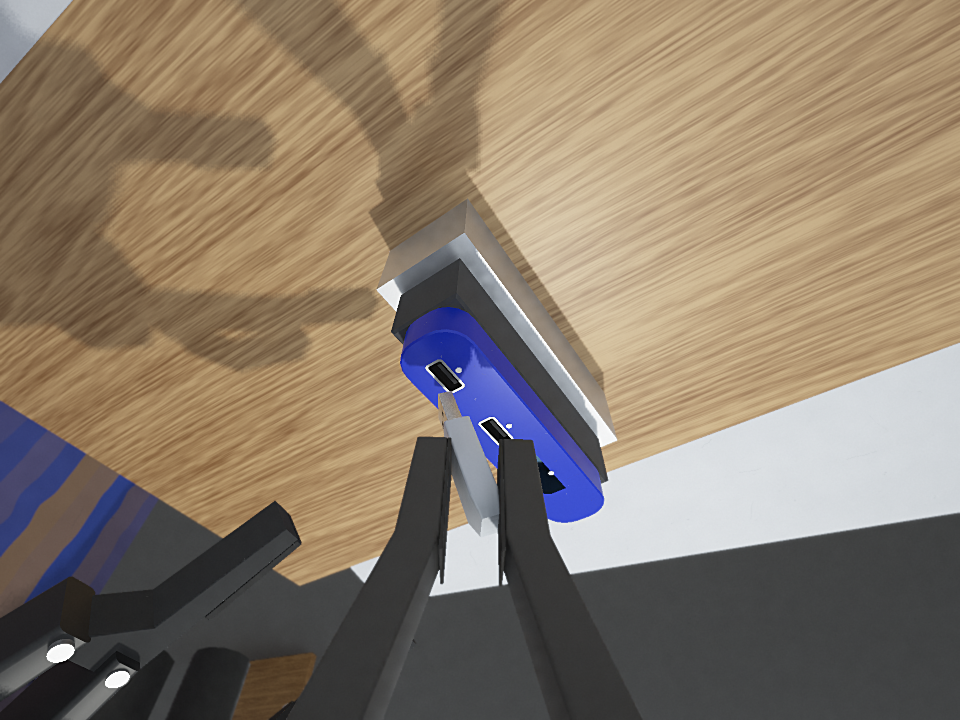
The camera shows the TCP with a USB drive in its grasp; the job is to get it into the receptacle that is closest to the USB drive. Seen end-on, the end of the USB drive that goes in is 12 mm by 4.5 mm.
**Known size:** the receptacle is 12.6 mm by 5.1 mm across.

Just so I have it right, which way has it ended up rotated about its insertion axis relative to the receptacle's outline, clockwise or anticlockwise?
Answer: Clockwise

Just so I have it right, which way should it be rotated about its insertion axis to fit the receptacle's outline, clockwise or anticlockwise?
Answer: Anticlockwise

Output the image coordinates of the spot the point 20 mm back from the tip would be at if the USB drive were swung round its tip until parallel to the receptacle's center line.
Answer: [440, 452]

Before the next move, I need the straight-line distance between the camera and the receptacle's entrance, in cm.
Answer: 16.5 cm

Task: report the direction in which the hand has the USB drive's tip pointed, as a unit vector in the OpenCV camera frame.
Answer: [-0.32, -0.68, 0.66]

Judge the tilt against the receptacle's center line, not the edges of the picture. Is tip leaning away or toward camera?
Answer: toward

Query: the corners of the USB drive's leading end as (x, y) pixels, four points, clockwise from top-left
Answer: [437, 393], [451, 390], [451, 414], [438, 417]

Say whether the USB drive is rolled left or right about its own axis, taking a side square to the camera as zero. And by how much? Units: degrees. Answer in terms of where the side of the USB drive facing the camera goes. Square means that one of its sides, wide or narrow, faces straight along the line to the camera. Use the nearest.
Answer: 13° right

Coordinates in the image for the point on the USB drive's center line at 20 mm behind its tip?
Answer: [463, 455]

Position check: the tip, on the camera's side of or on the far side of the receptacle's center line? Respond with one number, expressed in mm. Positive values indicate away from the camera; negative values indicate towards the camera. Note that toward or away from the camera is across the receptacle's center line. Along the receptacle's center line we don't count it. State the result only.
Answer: +3

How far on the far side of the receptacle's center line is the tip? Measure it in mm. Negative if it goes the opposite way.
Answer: +3

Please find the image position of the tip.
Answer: [444, 404]

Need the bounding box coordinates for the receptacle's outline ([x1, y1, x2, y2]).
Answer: [427, 360, 462, 392]

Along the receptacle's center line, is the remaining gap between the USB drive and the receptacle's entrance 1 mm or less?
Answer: no

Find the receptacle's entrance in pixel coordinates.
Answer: [445, 376]

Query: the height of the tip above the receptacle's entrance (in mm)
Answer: 10
